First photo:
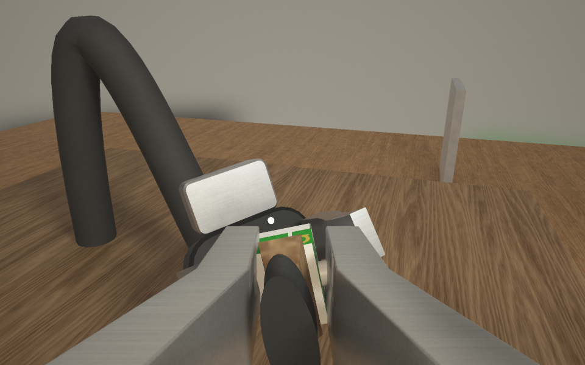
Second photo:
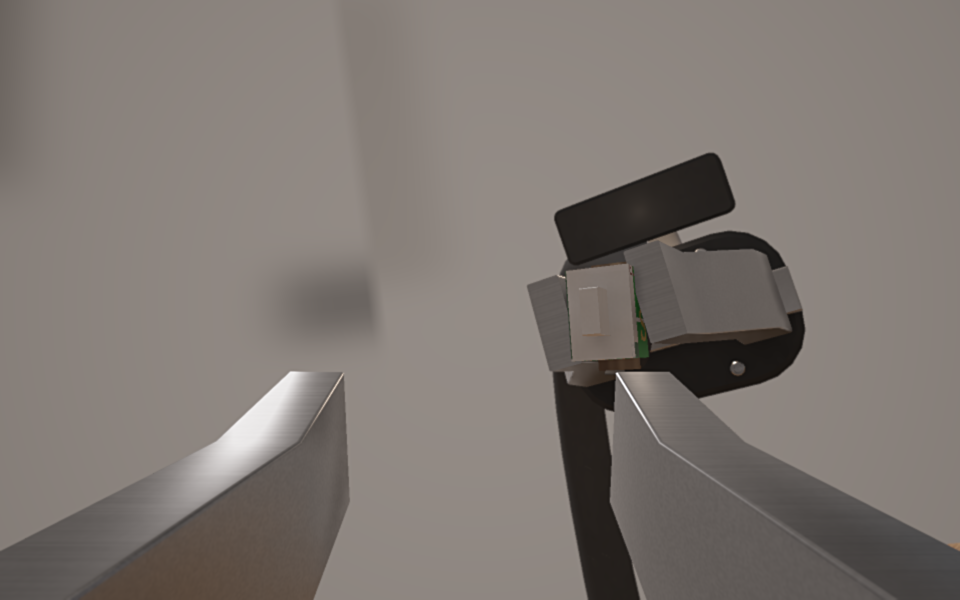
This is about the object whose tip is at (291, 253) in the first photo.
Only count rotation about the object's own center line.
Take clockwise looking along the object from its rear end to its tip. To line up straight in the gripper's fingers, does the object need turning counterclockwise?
no
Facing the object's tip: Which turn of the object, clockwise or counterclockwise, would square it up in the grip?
counterclockwise
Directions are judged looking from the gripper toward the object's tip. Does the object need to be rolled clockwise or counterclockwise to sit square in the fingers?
clockwise
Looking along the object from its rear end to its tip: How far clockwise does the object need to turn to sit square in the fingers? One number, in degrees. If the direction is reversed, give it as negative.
12
